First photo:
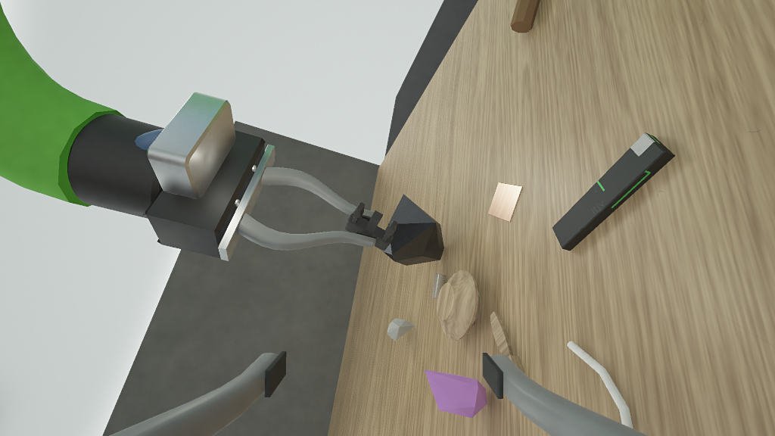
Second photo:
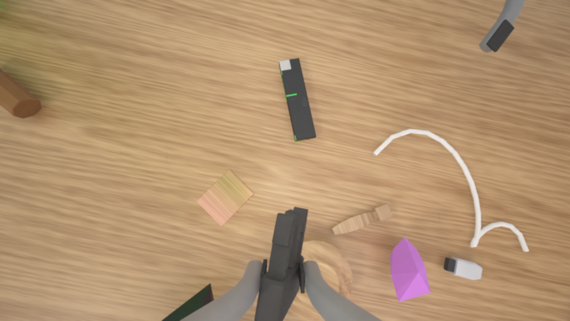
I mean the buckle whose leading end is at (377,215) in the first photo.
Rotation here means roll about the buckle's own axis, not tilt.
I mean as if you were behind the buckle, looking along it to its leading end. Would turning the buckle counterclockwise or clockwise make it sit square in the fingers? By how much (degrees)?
16° clockwise

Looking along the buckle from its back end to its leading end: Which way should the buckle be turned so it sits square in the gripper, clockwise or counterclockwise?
clockwise
